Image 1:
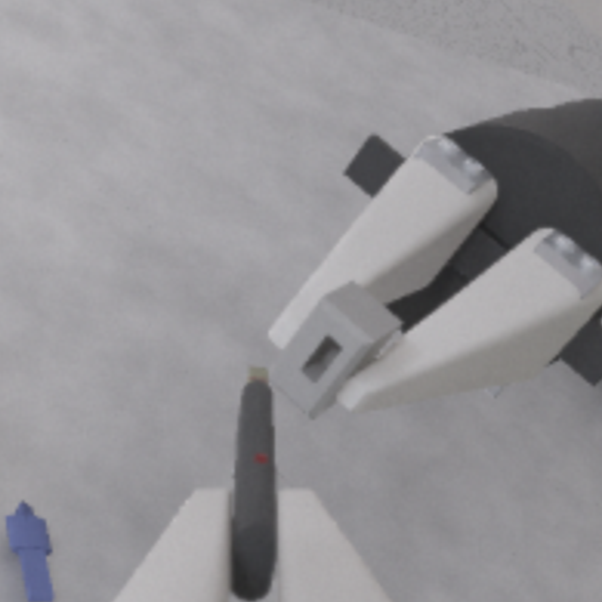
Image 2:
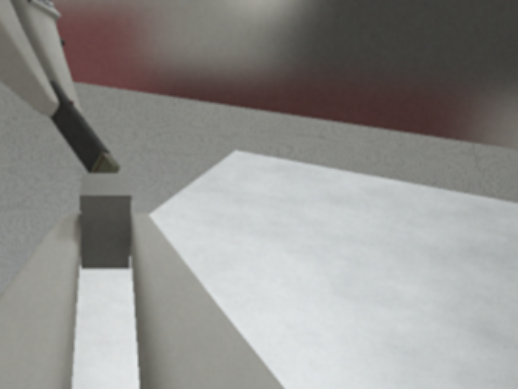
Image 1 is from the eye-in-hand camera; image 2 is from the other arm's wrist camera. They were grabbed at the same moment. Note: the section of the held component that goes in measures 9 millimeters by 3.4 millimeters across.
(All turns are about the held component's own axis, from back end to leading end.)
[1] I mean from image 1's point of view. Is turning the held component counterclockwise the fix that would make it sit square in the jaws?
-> yes
